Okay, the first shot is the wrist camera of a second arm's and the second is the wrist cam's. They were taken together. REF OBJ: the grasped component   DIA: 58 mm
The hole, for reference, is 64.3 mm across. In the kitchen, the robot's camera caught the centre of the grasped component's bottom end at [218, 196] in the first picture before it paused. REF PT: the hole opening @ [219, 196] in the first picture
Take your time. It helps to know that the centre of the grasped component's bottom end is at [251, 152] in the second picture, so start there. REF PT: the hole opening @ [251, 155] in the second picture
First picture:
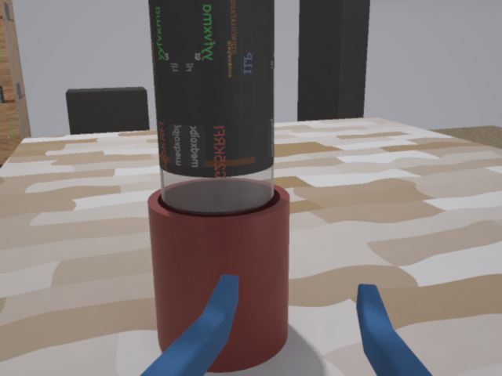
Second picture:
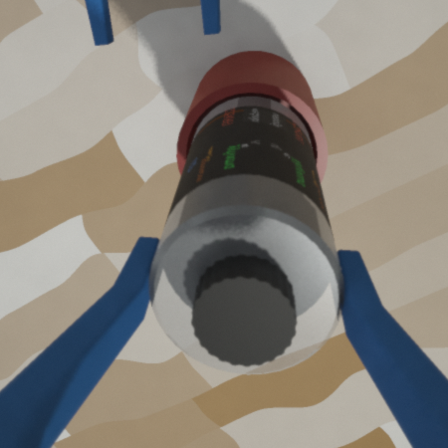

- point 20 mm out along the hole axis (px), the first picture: [218, 159]
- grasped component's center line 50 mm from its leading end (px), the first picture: [215, 100]
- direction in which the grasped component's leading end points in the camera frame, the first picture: [0.01, 0.96, 0.29]
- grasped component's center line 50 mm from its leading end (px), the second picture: [249, 194]
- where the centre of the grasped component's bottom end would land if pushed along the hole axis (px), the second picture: [251, 152]
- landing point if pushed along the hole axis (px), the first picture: [218, 197]
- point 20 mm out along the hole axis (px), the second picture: [250, 171]
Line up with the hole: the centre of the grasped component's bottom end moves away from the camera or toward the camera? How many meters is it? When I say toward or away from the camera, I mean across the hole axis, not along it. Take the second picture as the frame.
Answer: away, 0.0018 m
